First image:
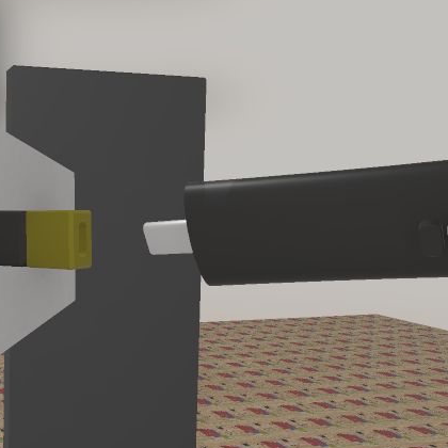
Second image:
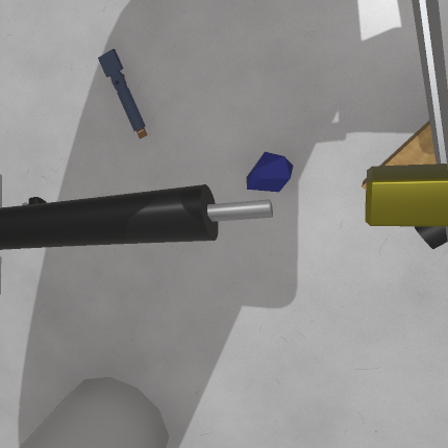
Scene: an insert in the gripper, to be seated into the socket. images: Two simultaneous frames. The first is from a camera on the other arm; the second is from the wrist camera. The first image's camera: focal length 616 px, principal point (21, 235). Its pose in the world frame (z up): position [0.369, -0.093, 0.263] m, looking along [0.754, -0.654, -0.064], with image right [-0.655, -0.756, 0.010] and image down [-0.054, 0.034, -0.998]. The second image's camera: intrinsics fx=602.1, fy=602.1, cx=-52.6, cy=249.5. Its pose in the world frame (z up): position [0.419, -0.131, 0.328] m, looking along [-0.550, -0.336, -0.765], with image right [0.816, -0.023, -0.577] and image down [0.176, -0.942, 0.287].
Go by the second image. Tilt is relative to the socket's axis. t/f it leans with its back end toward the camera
true

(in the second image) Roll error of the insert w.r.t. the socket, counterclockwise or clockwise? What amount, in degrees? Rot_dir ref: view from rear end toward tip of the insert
Counterclockwise, 27°

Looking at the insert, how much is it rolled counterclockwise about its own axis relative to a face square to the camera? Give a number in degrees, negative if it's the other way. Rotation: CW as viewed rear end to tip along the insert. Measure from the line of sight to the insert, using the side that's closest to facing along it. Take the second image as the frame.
13

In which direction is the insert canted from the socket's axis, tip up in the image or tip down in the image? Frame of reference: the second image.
Up

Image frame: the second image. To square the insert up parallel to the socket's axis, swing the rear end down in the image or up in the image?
Up

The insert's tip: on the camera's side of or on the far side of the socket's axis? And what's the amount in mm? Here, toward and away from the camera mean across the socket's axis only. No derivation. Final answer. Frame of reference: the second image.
Far side, 0.2 mm

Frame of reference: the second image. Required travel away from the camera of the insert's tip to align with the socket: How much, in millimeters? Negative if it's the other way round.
-0.2

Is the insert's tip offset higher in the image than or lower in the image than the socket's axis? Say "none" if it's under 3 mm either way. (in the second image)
none

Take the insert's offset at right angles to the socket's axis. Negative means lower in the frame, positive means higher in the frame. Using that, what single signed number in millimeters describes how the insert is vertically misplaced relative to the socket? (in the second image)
-1.3 mm
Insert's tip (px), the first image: (148, 238)
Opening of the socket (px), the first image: (82, 239)
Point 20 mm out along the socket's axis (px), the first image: (249, 242)
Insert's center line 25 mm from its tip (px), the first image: (410, 222)
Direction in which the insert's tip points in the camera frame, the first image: [-0.79, 0.06, 0.61]
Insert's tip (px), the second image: (271, 208)
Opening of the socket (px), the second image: (366, 195)
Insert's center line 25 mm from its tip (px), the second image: (48, 225)
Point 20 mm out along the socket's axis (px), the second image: (156, 197)
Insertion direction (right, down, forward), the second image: [0.83, 0.03, -0.56]
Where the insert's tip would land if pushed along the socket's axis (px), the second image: (365, 208)
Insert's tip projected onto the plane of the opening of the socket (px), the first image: (88, 237)

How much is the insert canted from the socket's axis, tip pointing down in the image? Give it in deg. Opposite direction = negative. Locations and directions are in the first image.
4

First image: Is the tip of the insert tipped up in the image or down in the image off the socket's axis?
Down
